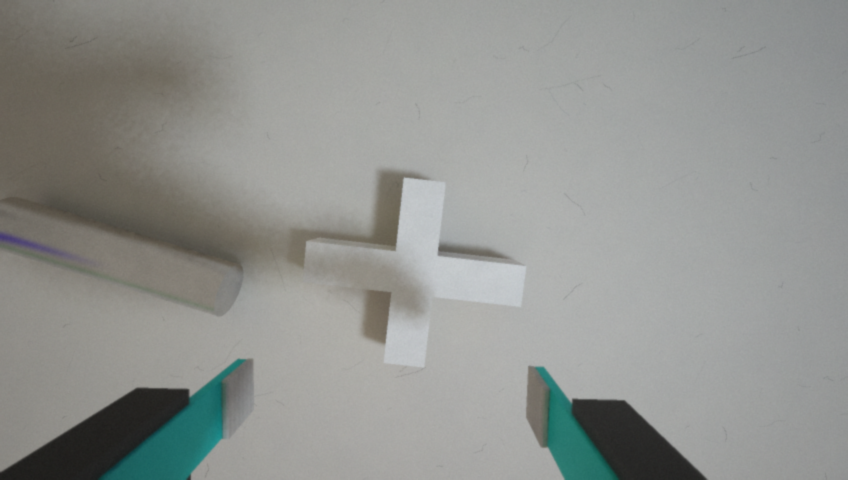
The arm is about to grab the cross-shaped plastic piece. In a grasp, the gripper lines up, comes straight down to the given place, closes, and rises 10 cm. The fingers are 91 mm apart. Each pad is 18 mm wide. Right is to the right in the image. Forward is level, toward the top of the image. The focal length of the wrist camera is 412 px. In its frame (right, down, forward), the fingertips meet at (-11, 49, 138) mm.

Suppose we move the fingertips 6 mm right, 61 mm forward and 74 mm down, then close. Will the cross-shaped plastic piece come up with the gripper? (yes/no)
yes

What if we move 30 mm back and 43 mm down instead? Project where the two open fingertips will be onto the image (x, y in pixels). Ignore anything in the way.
(296, 408) and (501, 413)

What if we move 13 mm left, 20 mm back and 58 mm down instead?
(278, 373) and (469, 378)

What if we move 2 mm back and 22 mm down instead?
(278, 365) and (513, 371)

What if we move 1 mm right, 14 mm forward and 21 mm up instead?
(226, 367) and (550, 376)

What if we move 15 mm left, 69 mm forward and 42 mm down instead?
(254, 184) and (468, 190)

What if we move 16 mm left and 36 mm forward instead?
(202, 276) and (479, 283)
